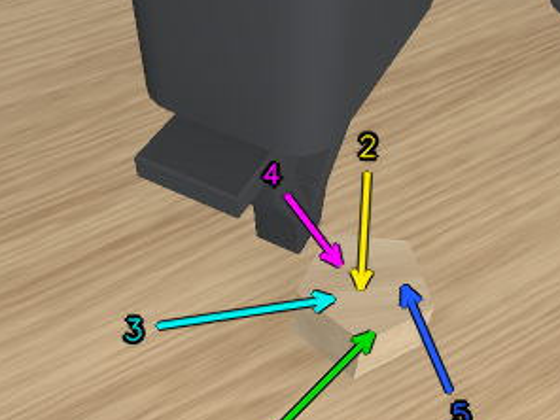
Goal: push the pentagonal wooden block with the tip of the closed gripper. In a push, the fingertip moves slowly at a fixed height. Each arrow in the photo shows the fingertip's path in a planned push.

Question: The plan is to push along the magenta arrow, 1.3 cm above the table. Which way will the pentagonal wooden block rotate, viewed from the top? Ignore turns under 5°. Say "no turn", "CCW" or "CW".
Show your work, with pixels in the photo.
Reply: The push goes from (287, 196) to (338, 263).
In the photo, it goes mostly down.
The center of mass is at (361, 302). Projected to the push's height, it's at (362, 295).
The push's line passes through the center of mass.
Pushing down, through the center of mass, slides it with almost no turn.
Answer: no turn
